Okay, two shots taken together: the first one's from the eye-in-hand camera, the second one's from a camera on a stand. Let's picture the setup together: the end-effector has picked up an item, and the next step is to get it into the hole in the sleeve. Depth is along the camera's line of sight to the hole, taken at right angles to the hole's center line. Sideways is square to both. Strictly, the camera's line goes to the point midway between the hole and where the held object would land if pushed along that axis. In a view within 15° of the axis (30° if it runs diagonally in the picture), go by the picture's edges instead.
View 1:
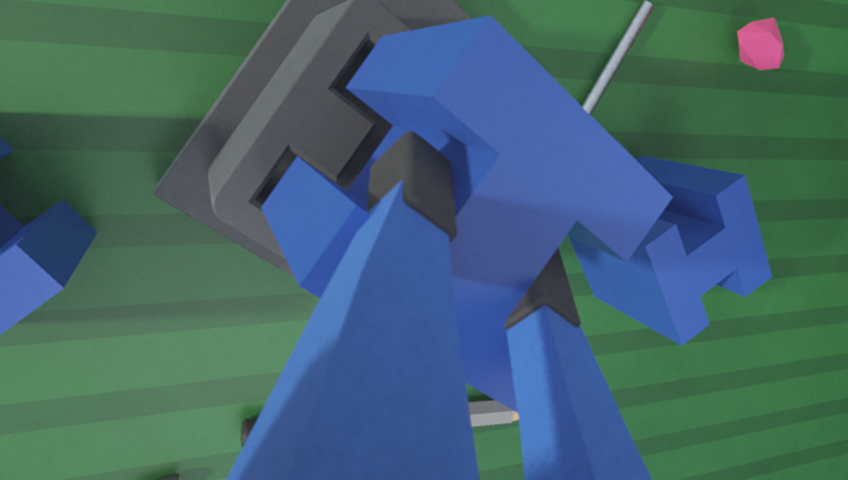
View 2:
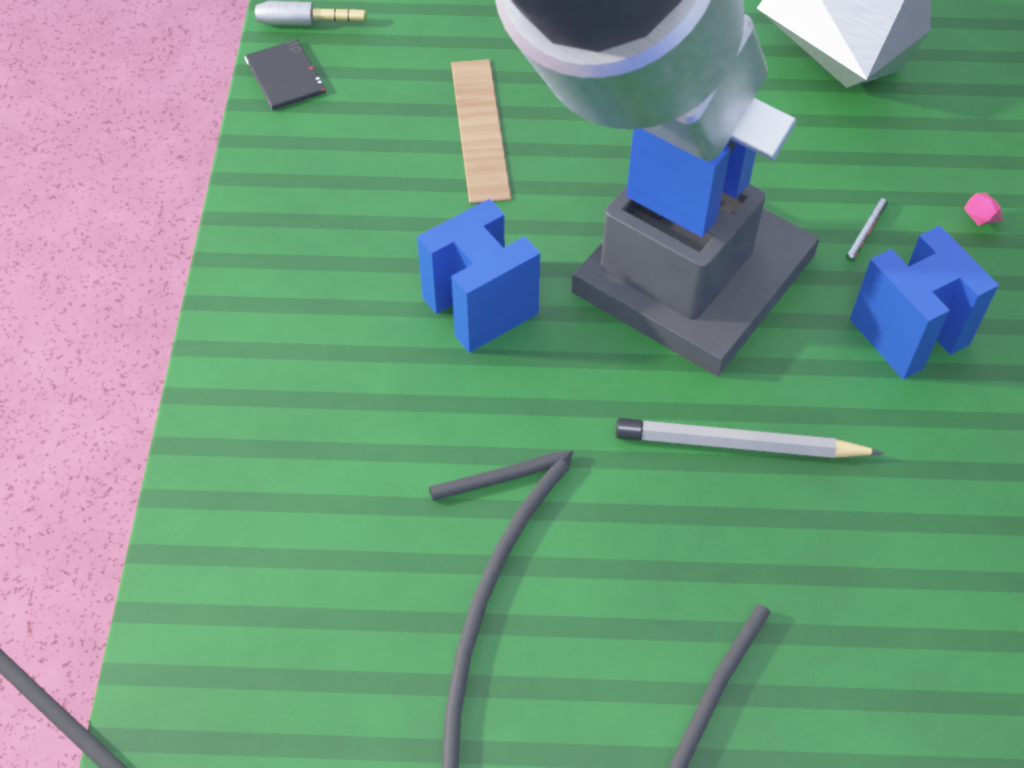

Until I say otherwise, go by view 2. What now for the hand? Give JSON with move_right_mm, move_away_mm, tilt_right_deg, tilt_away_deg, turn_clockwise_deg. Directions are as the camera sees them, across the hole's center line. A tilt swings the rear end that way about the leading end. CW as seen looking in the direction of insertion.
{"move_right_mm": 0.0, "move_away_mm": -0.2, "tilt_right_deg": 0, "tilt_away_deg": 0, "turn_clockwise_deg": 0}
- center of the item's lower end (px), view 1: (400, 180)
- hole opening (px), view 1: (388, 175)
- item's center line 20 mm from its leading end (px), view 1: (437, 200)
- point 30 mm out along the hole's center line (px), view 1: (440, 203)
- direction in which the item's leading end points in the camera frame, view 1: [-0.35, -0.25, 0.90]
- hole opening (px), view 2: (686, 202)
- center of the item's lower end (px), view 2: (688, 189)
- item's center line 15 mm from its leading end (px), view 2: (691, 166)
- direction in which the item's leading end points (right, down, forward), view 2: [0.00, 0.57, 0.82]
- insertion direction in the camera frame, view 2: [0.00, 0.57, 0.82]
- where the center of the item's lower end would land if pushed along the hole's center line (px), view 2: (686, 201)
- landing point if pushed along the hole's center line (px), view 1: (388, 174)
